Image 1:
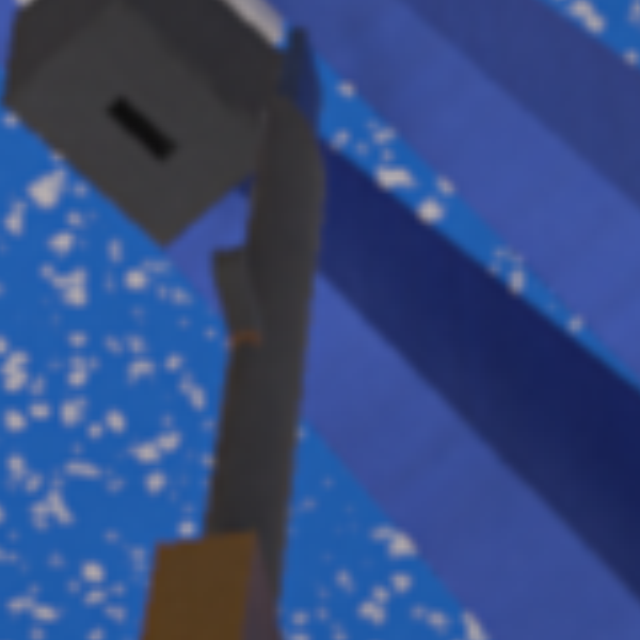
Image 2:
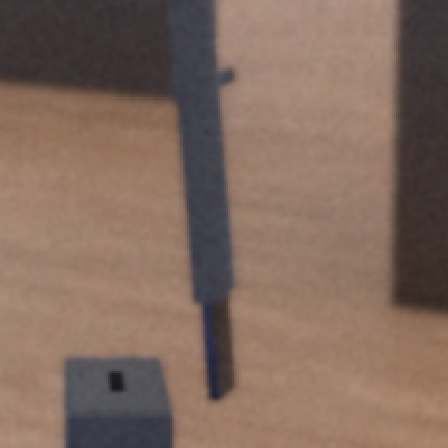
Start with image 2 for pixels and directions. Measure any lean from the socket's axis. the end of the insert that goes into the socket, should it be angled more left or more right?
left

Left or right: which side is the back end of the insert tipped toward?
Left

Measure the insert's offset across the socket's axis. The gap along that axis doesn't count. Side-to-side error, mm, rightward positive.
9 mm

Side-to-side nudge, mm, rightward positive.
-9 mm

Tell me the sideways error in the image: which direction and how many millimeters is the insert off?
Right, 9 mm

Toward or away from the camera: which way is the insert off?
Toward the camera

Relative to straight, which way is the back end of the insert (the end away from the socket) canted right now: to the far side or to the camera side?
Far side

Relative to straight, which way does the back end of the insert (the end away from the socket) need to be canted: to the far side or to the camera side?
Camera side

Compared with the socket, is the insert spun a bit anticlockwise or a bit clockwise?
clockwise
